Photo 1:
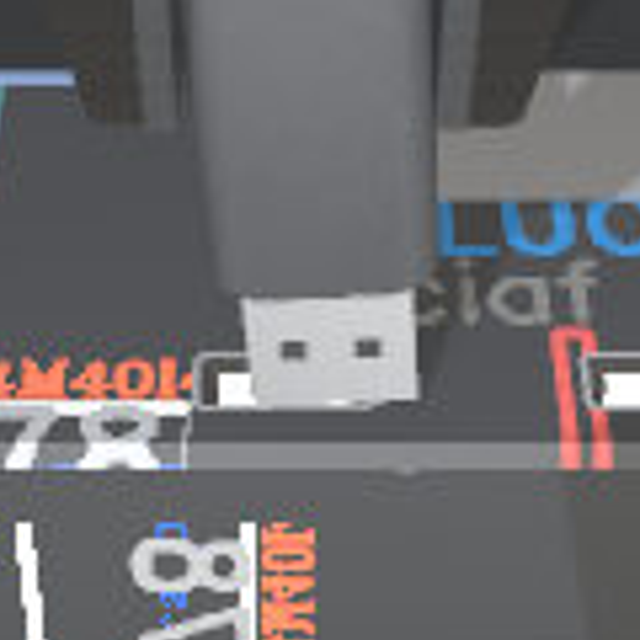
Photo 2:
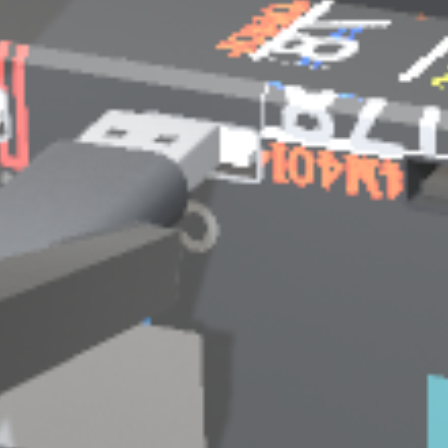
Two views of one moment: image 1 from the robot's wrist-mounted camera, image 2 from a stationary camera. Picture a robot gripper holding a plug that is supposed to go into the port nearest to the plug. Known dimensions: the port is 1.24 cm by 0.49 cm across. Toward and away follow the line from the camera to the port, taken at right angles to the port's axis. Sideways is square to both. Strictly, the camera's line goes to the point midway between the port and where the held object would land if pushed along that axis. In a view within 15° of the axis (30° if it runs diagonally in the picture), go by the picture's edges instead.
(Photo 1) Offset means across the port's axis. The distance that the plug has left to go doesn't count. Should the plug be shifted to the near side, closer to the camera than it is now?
No
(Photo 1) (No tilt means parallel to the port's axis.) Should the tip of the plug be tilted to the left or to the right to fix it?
The tip should be tilted to the left.
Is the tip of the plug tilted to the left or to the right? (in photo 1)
The tip is tilted to the right.
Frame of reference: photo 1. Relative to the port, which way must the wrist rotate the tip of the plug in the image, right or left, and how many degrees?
Left, 4 degrees
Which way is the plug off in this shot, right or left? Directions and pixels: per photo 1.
It's off to the right.
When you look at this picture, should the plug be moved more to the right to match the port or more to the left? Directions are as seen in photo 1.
left
